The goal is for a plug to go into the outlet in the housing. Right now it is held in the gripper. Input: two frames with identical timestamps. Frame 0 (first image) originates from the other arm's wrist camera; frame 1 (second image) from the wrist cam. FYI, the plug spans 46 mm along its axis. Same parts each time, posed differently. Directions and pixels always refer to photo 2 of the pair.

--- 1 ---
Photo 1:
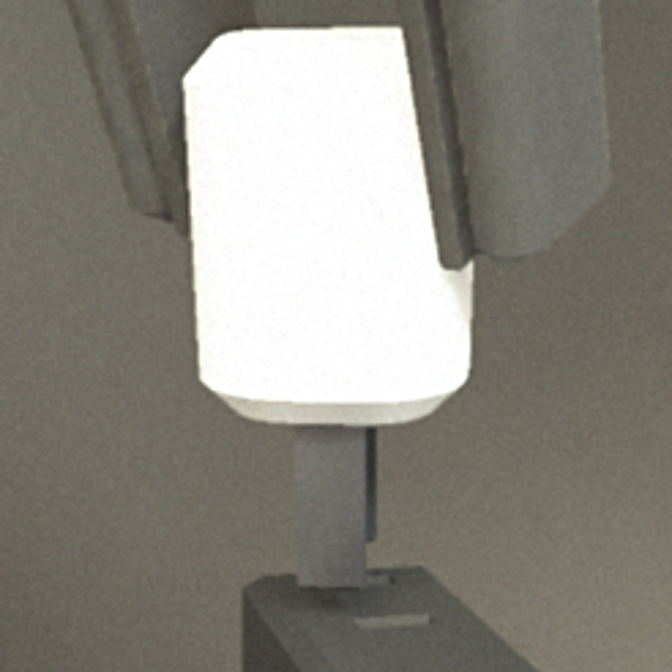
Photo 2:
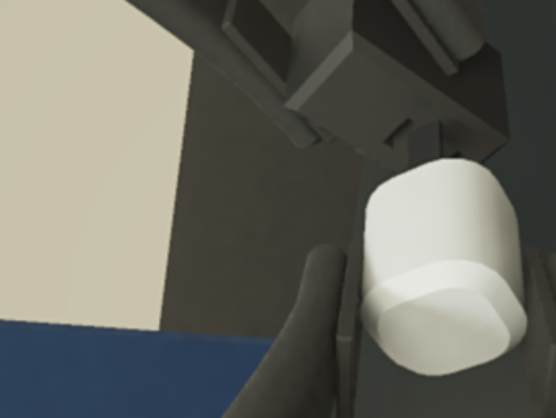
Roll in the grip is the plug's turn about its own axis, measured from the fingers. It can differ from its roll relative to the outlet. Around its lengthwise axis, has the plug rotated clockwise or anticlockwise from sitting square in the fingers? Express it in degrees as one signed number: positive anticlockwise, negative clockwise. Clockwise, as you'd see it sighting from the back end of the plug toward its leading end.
30

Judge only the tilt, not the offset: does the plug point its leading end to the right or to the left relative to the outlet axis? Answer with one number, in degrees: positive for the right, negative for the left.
1

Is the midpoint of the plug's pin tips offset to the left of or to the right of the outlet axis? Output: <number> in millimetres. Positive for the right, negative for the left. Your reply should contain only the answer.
2.9
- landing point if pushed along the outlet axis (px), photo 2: (440, 138)

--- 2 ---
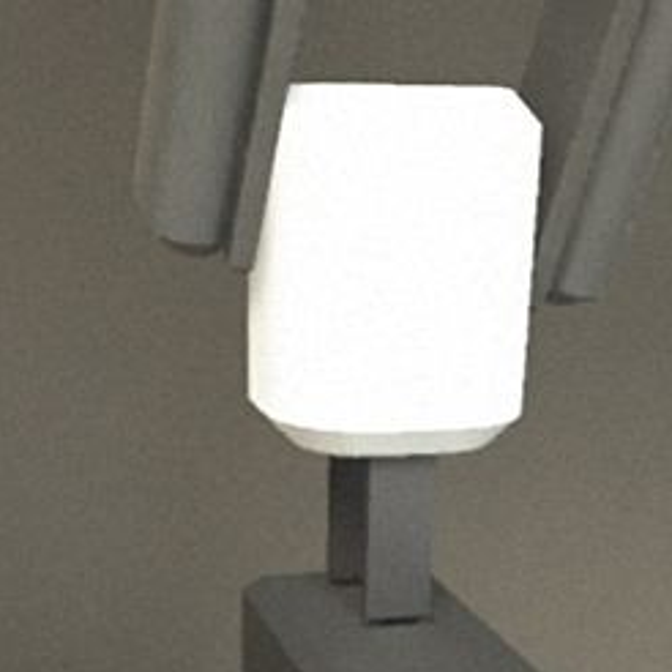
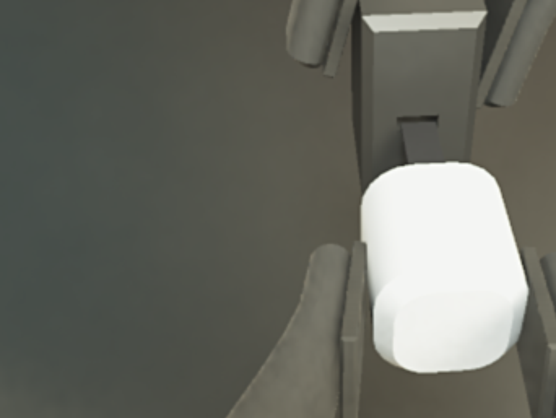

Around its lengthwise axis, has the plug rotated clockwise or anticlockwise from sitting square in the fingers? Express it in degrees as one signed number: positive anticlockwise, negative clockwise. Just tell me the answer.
0

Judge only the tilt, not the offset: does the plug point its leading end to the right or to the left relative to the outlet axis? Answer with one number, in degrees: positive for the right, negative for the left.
0

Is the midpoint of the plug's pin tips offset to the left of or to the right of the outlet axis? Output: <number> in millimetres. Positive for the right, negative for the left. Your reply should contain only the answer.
-0.1
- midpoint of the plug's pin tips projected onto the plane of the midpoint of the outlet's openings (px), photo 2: (415, 152)
